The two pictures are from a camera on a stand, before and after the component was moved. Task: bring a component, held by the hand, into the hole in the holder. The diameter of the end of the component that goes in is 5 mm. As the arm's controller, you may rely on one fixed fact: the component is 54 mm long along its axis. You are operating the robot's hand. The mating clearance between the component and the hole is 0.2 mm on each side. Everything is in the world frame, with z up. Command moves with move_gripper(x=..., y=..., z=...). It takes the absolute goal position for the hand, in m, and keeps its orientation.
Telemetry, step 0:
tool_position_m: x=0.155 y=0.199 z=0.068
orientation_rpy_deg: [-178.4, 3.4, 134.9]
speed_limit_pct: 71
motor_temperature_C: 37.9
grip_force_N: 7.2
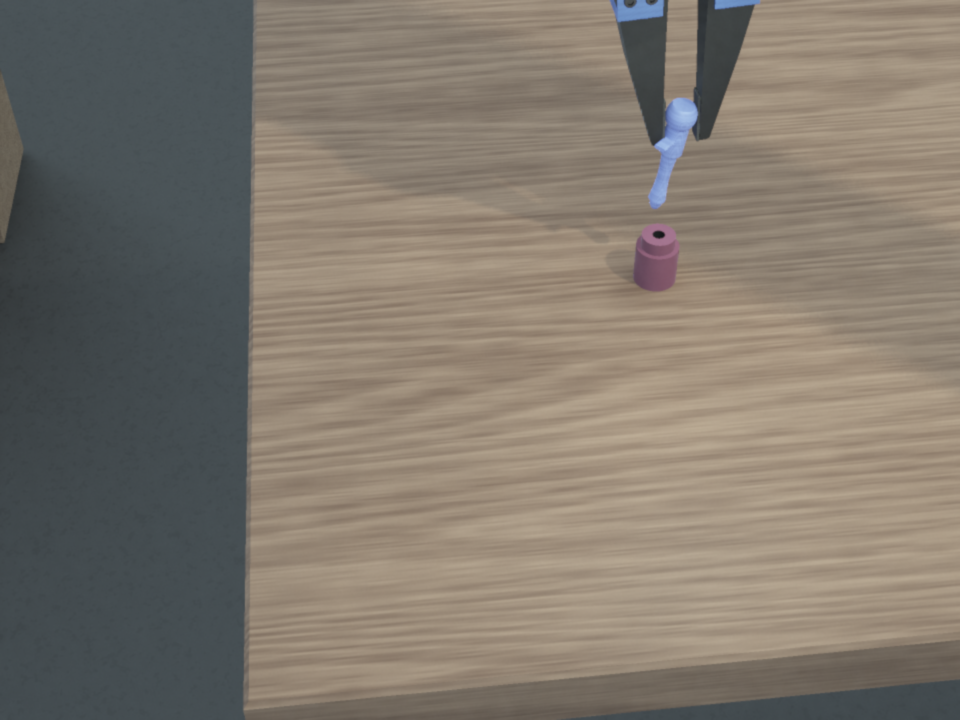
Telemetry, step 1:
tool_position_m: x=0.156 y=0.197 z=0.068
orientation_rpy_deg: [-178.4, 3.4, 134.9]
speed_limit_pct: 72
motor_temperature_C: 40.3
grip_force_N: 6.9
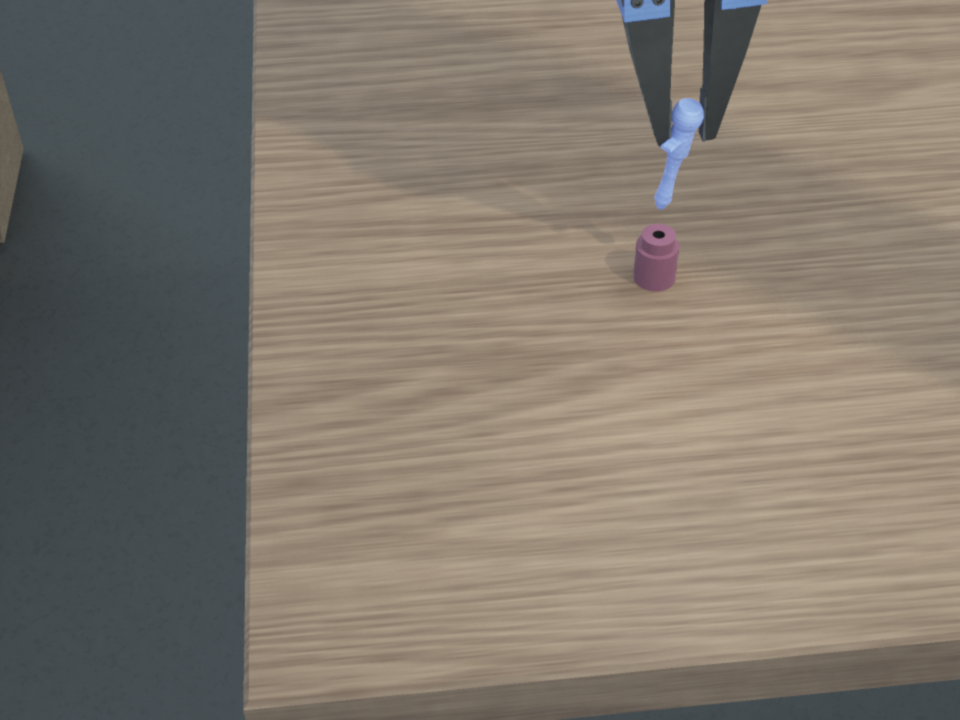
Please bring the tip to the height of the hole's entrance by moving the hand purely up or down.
move_gripper(x=0.156, y=0.197, z=0.060)
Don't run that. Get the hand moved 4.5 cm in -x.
move_gripper(x=0.111, y=0.197, z=0.068)
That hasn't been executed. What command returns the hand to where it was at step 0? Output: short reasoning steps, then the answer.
Now at x=0.156 y=0.197 z=0.068
Move by x=-0.001 y=0.002 z=0.000
x: 0.156 - 0.001 = 0.155
y: 0.197 + 0.002 = 0.199
z: 0.068 + 0.000 = 0.068
Answer: move_gripper(x=0.155, y=0.199, z=0.068)
